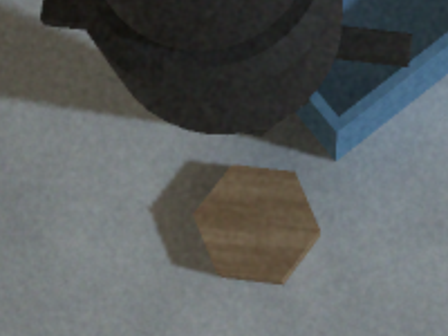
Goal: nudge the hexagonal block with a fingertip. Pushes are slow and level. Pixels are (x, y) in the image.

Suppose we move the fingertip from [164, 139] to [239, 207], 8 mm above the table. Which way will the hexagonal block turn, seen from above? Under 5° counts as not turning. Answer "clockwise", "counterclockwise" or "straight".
straight
